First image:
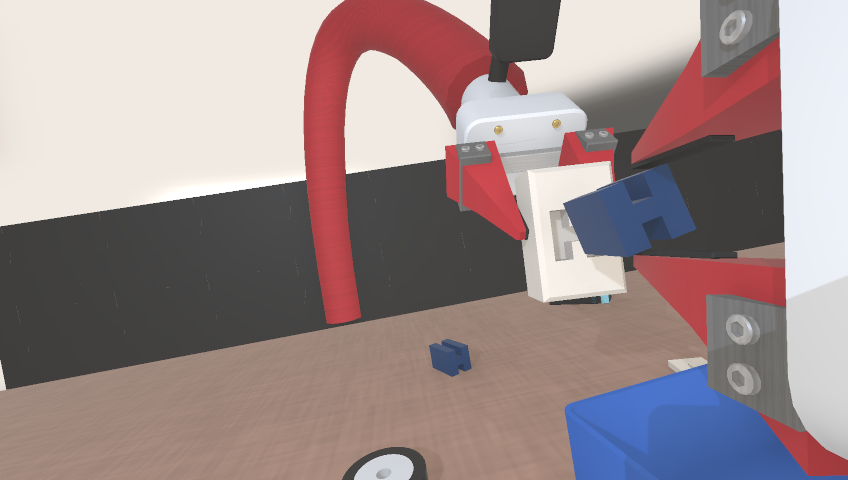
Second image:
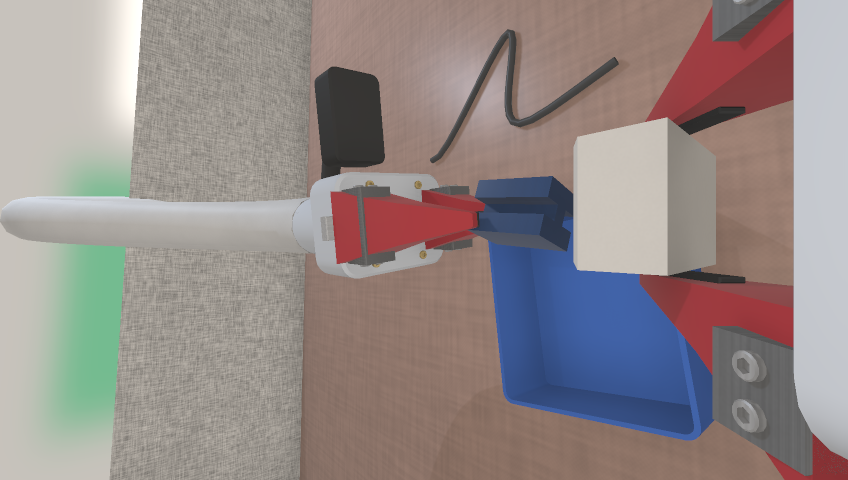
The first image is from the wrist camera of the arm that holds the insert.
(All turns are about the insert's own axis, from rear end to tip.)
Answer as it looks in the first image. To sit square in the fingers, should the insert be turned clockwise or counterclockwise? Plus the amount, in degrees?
22 degrees clockwise
